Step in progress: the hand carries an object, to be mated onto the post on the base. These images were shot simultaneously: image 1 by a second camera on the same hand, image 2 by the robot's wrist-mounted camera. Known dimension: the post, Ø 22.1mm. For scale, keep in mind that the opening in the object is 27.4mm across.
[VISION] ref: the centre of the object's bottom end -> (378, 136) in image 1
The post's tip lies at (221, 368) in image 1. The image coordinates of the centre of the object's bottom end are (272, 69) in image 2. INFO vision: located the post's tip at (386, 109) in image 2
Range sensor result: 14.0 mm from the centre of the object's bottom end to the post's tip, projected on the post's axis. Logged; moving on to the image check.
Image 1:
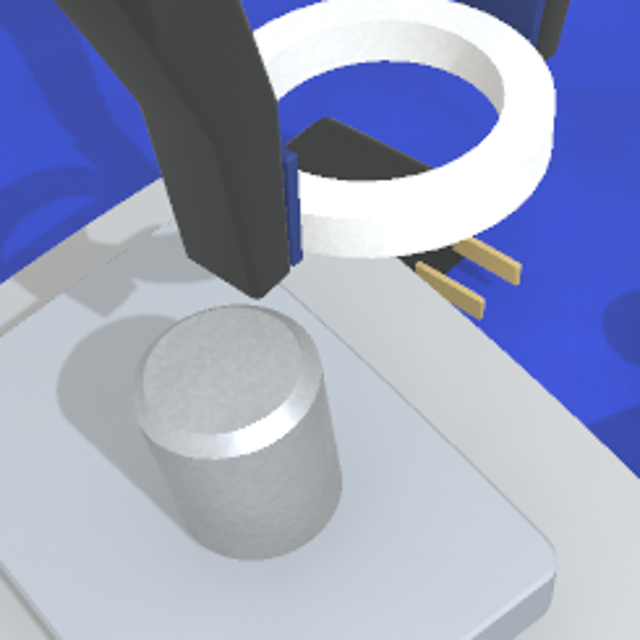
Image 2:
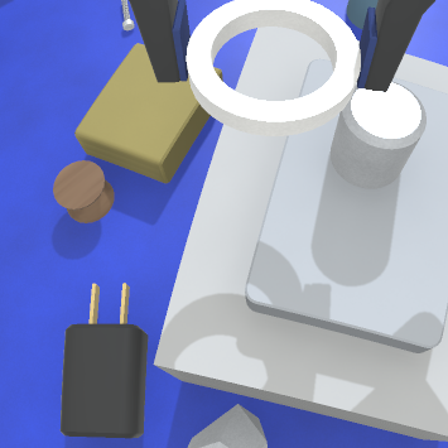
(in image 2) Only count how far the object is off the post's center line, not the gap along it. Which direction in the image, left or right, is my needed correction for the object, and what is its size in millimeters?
Right, 28.4 mm
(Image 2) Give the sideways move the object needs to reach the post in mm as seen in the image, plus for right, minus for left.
+28.4 mm
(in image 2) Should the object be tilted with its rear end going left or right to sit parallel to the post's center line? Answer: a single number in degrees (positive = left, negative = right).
0.9
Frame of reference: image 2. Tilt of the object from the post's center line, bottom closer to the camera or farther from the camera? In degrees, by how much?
Closer, 0.8°
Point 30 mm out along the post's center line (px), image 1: (164, 189)
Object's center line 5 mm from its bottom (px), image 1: (375, 105)
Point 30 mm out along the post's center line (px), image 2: (415, 39)
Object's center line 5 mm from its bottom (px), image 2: (273, 56)
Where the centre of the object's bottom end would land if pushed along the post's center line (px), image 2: (271, 100)
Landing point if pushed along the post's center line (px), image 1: (385, 216)
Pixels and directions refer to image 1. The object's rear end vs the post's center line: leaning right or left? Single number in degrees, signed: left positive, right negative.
0.4
